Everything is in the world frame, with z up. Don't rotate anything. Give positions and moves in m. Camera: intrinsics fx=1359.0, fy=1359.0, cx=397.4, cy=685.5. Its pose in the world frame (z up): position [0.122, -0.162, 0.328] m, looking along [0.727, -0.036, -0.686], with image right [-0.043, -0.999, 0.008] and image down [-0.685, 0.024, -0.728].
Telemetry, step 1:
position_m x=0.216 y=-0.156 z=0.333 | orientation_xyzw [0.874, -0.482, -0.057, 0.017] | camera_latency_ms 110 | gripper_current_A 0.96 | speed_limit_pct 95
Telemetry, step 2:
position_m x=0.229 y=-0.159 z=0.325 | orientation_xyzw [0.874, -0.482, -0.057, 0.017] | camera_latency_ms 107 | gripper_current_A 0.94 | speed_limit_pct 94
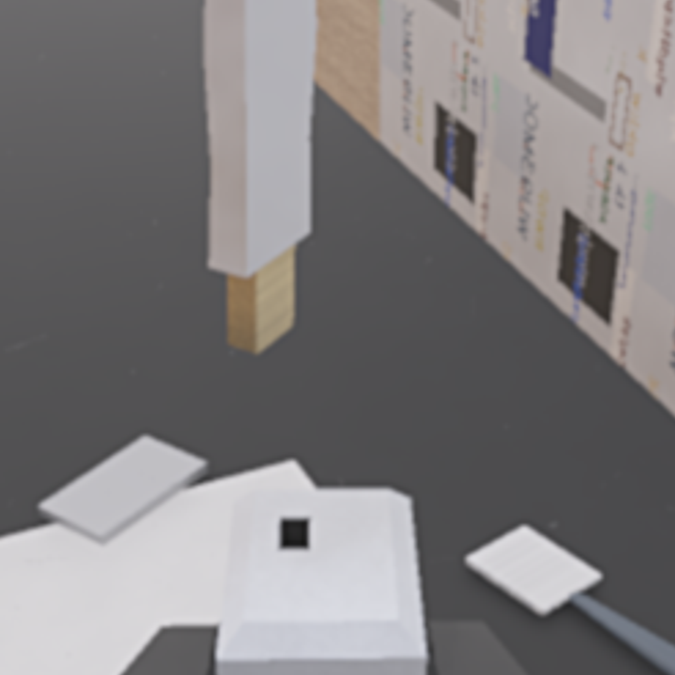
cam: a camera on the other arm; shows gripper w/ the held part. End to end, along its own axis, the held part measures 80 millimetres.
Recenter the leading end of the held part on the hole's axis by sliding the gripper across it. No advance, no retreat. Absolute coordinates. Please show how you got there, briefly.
Now at x=0.229 y=-0.159 z=0.325
Move by x=0.008 y=-0.002 z=-0.001
x: 0.229 + 0.008 = 0.237
y: -0.159 - 0.002 = -0.161
z: 0.325 - 0.001 = 0.324
So: x=0.237 y=-0.161 z=0.324
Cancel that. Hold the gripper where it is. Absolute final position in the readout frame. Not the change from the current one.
x=0.229 y=-0.159 z=0.325
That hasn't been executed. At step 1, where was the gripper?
x=0.216 y=-0.156 z=0.333
